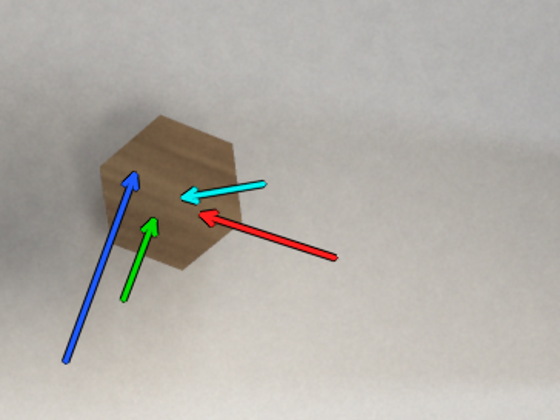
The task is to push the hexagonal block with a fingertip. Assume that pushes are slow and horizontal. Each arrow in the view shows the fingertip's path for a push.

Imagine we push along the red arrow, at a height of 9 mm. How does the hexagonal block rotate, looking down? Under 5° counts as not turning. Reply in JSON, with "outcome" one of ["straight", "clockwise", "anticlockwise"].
{"outcome": "straight"}
